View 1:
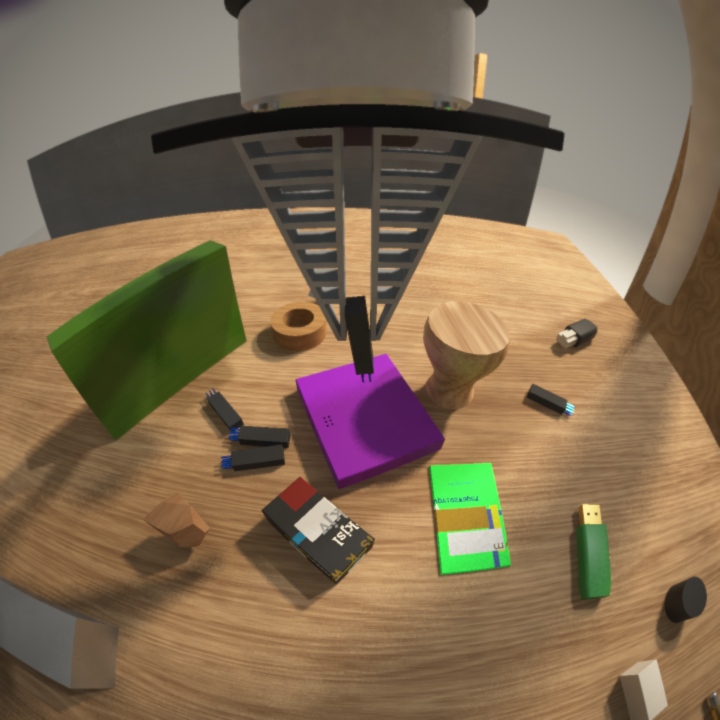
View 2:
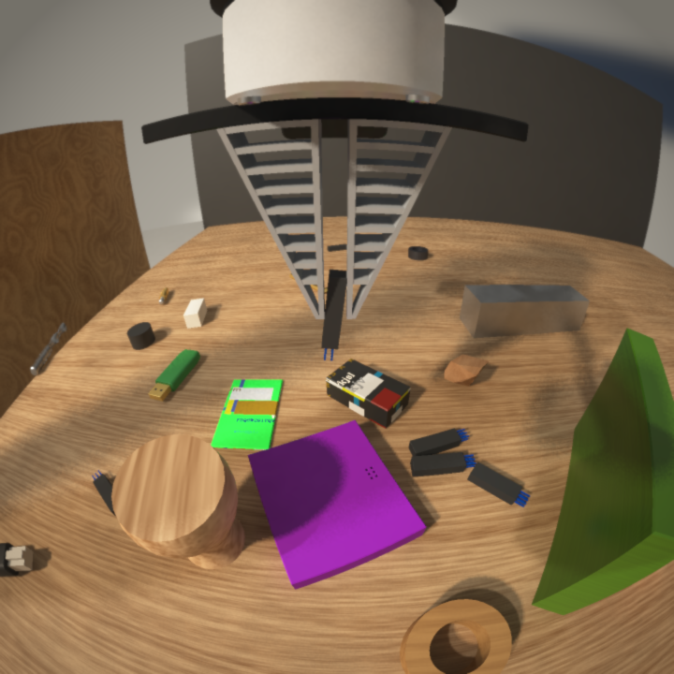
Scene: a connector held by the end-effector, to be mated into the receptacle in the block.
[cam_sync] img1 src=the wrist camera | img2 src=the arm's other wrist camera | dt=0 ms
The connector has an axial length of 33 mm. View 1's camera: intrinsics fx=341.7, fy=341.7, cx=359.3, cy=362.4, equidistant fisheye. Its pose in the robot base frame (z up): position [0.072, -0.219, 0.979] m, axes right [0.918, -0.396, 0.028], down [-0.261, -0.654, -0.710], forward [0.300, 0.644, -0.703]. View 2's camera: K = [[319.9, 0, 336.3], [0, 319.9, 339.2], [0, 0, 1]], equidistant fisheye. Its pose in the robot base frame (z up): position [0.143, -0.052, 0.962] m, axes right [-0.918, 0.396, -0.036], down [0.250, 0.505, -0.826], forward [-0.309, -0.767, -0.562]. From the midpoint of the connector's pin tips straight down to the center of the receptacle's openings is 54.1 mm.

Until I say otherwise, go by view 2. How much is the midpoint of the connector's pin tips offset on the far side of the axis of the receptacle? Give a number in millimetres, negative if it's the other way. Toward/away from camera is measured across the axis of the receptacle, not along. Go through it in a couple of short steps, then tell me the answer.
View 2: lower end at (328, 356), receptacle at (371, 472)
View 1: lower end at (366, 375), receptacle at (328, 421)
Let g be the gap along the axis, d the offset away from view 2's camera, and s the offset to the right in view 2
s ≈ -17.8 mm
In view 2 it looks 41.7 mm out along the axis: 0.53 g + 0.84 d + 0.09 s = 41.7
In view 1 it looks 15.3 mm out along the axis: 0.58 g - 0.8 d + 0.12 s = 15.3
Solving: g = 54.1 mm, d = 17.4 mm
So: 17.4
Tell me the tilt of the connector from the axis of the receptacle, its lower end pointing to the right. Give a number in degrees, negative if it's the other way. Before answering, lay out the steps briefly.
Lower end at (328, 356)
30 mm back along its center line: (337, 282)
If it were straight, that would be at (323, 284)
The difference has a component of 13.0 px to the right
At about 2.99 px/mm, that's 13.0 / 2.99 = 4.3 mm
Its upper end leans asin(4.3 / 30) = 8° that way, so its lower end points to the left
So: -8
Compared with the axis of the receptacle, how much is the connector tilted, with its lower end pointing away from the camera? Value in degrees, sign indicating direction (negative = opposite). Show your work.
If it were straight, the connector would be seen about 53° from end-on
It's seen about 57° from end-on
Its upper end leans 57 - 53 = 4° further from the camera, so its lower end points nearer to the camera
So: -4
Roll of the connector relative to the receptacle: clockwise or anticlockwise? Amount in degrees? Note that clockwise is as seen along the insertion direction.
Clockwise, 23 deg
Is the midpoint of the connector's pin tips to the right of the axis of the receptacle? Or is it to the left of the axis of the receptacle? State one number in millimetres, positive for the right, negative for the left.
-17.8
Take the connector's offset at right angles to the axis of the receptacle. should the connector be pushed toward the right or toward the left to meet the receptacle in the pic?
toward the right
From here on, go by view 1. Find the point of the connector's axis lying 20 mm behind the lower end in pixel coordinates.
(360, 336)
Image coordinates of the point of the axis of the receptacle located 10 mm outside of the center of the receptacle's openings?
(327, 409)
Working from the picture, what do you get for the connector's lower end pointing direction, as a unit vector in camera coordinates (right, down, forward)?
[0.12, 0.66, 0.75]
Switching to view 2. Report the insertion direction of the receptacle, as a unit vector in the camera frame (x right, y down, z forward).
[0.04, 0.83, 0.56]
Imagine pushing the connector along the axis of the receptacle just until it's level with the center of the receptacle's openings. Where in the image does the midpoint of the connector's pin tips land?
(334, 443)
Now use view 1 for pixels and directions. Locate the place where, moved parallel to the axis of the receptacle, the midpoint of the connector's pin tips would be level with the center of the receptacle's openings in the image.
(361, 451)
